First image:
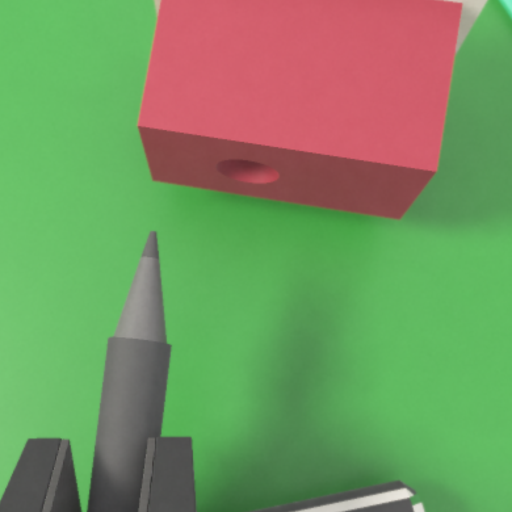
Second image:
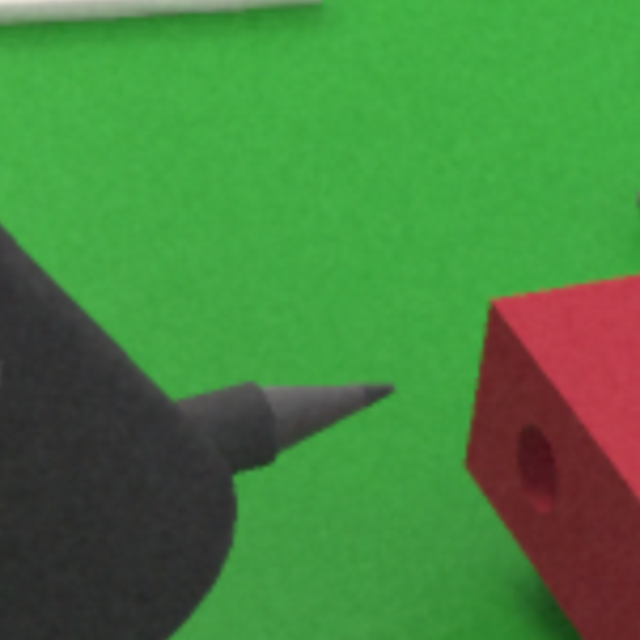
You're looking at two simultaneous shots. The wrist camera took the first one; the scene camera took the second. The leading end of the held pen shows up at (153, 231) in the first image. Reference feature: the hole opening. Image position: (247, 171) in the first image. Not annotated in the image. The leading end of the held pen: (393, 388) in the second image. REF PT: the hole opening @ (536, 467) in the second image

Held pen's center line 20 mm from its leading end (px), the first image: (136, 367)
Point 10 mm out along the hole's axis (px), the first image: (236, 235)
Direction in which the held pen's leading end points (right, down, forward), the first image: [0.12, -0.99, 0.04]
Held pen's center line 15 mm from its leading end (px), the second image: (269, 420)
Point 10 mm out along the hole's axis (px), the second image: (454, 483)
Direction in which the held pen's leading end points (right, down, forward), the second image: [0.87, -0.20, 0.45]
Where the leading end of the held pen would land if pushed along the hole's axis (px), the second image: (497, 369)
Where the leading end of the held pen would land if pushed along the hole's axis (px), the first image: (168, 148)
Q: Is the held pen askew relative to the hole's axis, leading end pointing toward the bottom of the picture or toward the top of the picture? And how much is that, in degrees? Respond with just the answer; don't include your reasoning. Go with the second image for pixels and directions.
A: 4.2° up
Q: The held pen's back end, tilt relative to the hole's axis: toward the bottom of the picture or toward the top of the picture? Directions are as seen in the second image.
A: Down
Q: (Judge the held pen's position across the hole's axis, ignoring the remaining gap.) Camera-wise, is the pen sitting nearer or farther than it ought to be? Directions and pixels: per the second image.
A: farther
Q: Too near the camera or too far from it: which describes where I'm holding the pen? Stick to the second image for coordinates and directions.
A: Too far from it.
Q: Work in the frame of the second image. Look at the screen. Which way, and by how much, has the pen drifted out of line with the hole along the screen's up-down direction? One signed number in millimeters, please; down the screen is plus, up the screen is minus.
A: -11.5 mm
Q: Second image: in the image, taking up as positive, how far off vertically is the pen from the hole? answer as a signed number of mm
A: +11.5 mm
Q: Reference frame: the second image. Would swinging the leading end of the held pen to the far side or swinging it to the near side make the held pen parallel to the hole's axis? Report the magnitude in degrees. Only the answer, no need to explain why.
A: 0.5° to the near side
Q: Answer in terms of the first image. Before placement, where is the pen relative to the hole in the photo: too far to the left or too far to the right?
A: It's too far to the left.
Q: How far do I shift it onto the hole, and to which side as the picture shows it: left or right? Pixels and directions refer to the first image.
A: 12.2 mm to the right
